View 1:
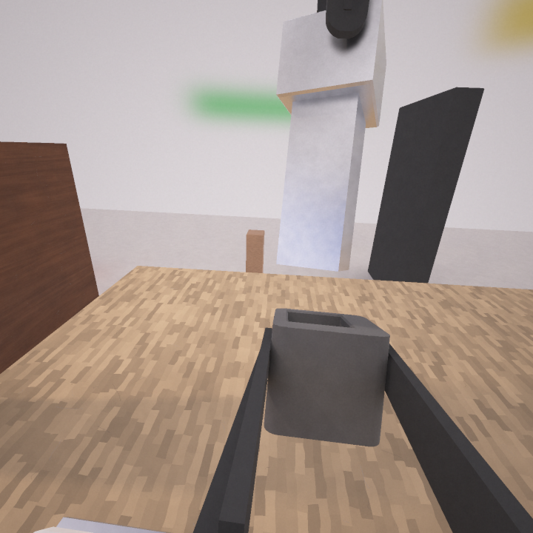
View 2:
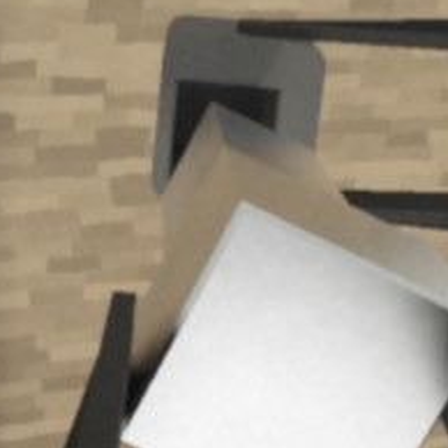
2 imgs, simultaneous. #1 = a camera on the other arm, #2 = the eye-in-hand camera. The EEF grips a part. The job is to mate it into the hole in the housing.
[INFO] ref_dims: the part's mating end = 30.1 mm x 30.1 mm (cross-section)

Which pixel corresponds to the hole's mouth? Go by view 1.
[316, 317]

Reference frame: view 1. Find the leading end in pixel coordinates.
[314, 267]

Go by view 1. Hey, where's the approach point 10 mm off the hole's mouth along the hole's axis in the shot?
[318, 298]

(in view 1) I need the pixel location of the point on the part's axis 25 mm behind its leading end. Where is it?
[319, 218]

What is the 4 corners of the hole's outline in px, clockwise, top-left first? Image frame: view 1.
[287, 310], [340, 315], [353, 327], [288, 321]

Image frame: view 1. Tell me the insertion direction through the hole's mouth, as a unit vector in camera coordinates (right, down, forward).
[-0.09, 1.00, 0.02]

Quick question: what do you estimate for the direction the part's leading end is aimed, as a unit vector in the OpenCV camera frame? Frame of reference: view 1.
[-0.10, 0.99, 0.06]

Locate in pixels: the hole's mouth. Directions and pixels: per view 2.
[223, 134]

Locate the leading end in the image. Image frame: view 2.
[235, 173]

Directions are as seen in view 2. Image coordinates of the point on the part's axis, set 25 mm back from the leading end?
[244, 202]

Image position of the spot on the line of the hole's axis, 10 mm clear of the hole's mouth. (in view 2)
[224, 143]

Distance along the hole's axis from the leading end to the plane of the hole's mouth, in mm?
26.5 mm

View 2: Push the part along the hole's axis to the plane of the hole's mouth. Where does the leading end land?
[231, 148]

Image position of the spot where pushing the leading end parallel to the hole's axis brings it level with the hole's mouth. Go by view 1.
[309, 318]

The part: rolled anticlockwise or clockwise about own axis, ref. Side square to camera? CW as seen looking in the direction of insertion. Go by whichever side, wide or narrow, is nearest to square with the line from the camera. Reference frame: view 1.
clockwise

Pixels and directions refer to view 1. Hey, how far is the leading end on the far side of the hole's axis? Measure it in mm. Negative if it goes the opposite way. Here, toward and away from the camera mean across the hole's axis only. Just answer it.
-3.2

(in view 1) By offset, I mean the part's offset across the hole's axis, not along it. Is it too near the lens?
Yes

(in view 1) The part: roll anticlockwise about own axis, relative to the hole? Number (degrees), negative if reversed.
-21.1

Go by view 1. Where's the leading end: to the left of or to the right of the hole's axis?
left

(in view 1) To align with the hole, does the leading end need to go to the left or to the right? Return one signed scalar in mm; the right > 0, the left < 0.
3.7

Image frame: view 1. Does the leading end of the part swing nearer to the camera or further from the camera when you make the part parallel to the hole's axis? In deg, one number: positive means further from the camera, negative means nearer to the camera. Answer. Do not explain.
-1.9

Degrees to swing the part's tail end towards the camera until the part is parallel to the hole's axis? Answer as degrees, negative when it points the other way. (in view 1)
-1.9

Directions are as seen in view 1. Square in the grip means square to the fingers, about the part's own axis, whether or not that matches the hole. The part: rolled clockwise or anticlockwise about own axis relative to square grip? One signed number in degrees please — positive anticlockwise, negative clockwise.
-21.1
